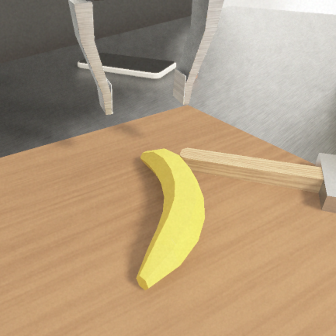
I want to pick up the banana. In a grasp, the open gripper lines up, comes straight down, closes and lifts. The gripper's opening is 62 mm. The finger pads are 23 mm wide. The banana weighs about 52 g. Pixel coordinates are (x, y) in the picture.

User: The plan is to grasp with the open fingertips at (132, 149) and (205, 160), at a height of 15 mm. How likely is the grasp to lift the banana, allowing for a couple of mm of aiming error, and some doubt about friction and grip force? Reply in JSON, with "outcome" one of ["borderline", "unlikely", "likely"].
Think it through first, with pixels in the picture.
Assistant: Way in: clear.
The fingers overlap it by 8 mm from their tips.
They meet a corner or a slope.
That's too steep for friction to hold.
Answer: {"outcome": "unlikely"}
